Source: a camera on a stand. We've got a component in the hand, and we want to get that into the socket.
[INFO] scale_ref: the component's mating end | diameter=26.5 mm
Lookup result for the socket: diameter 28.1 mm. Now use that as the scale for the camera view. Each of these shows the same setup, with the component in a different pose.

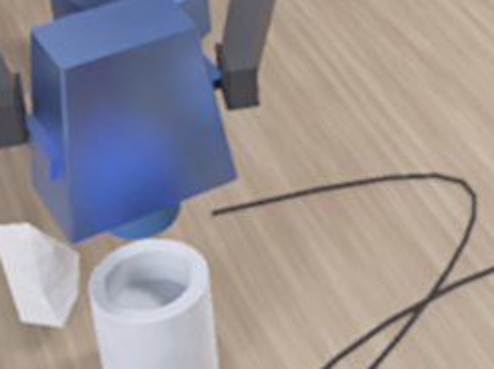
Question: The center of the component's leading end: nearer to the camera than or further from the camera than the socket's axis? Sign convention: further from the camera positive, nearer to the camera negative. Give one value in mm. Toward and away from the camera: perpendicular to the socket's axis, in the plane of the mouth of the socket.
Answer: 7.1

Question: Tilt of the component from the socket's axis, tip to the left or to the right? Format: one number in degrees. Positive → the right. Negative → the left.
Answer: 0
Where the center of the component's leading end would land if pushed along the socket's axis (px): (147, 263)

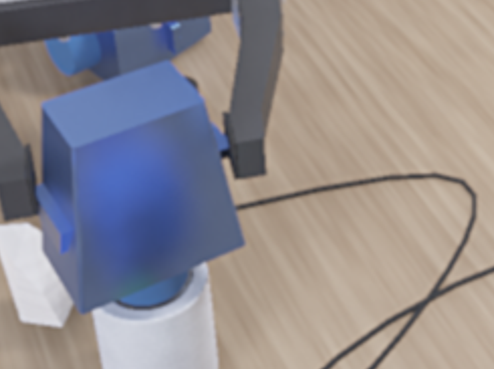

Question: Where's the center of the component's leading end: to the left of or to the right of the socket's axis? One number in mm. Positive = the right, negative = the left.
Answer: 0.0

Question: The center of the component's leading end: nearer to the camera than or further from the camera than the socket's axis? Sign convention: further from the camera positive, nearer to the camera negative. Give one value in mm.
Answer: 0.0

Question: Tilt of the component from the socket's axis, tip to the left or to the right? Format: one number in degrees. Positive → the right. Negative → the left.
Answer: 0
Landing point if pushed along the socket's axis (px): (148, 278)

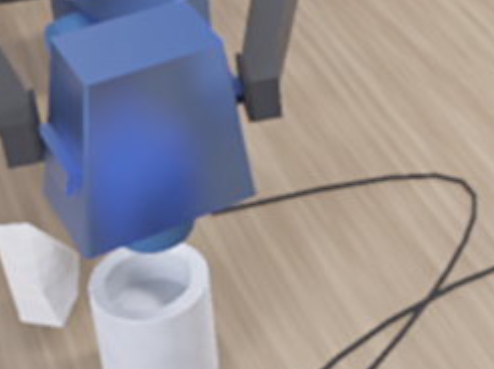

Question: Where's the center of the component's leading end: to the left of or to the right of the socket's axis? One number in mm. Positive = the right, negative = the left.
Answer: 3.7

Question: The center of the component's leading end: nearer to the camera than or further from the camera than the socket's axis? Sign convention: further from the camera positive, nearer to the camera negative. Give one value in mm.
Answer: -4.0

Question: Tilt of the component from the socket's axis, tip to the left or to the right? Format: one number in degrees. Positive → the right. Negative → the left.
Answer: -2
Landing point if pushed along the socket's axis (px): (161, 284)

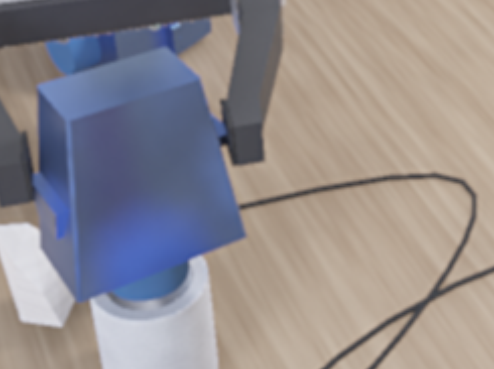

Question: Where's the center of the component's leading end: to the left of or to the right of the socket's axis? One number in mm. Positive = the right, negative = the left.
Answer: 0.1

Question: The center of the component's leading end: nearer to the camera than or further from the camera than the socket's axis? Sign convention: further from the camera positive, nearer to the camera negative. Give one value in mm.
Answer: -6.4

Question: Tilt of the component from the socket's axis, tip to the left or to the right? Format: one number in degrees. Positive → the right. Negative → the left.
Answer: 0
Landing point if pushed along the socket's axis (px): (151, 291)

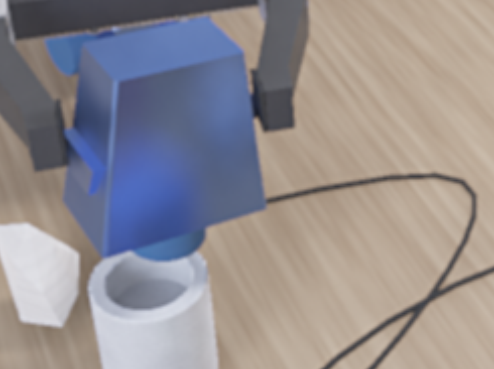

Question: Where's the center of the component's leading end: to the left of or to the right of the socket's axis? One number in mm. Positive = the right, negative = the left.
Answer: 7.1

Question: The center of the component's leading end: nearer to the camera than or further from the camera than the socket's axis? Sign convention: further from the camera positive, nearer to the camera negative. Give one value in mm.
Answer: 5.4

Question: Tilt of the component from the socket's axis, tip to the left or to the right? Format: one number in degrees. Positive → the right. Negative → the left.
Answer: -6
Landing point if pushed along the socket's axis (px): (168, 263)

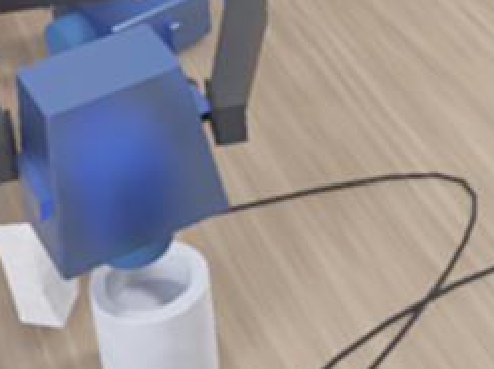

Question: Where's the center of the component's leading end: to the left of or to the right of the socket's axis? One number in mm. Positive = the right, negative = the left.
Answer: -2.8

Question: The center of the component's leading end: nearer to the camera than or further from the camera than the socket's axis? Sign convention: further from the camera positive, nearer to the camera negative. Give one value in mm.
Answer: 4.8

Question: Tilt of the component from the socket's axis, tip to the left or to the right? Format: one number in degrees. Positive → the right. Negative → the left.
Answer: 2
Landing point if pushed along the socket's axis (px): (138, 270)

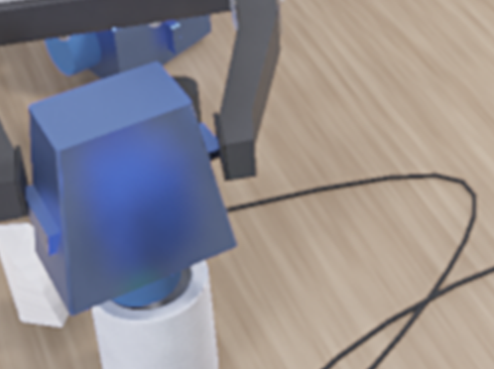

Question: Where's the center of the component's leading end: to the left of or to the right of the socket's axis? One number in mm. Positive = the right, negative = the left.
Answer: -2.2

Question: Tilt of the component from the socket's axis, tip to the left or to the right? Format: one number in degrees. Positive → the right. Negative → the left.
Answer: 1
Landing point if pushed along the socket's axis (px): (141, 279)

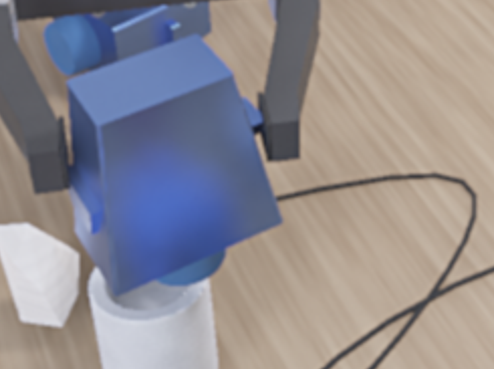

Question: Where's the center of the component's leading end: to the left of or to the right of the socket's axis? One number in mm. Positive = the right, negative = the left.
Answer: 12.6

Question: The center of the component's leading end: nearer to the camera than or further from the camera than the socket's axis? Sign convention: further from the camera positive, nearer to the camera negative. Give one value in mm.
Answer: -7.4

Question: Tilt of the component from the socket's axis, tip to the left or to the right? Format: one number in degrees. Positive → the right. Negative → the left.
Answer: 3
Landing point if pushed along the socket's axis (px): (189, 287)
